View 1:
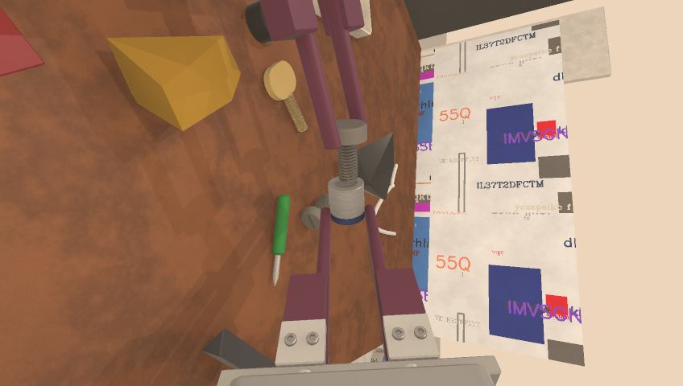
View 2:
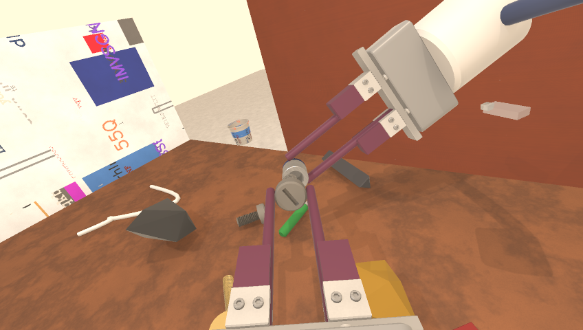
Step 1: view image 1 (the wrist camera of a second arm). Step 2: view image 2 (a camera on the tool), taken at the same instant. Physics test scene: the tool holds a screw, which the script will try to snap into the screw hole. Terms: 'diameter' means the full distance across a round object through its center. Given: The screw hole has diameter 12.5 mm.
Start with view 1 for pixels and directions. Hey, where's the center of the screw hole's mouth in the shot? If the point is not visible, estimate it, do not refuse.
(345, 182)
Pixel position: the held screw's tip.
(348, 179)
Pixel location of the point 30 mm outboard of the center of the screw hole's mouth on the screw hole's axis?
(342, 134)
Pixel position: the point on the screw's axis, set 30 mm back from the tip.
(347, 131)
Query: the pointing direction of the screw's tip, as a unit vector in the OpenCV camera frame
[0.03, 0.88, 0.48]
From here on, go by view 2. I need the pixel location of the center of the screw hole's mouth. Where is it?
(295, 178)
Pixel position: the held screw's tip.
(290, 180)
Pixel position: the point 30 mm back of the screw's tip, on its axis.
(290, 194)
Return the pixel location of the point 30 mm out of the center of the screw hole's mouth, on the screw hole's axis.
(297, 193)
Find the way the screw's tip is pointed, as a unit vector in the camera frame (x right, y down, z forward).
[-0.01, -0.28, 0.96]
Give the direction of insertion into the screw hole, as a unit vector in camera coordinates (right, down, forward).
[-0.03, -0.30, 0.95]
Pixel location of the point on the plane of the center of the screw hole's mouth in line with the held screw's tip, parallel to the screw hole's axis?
(290, 180)
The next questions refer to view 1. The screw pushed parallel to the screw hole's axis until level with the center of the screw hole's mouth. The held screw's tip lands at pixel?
(348, 179)
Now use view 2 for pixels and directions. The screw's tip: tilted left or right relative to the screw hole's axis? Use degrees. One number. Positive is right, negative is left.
1
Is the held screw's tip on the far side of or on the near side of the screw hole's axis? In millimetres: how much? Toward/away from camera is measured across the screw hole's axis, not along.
far side, 0.8 mm
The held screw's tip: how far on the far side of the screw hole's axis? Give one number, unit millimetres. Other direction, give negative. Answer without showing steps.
0.8
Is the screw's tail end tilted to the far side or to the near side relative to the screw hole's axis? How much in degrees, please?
near side, 1 deg
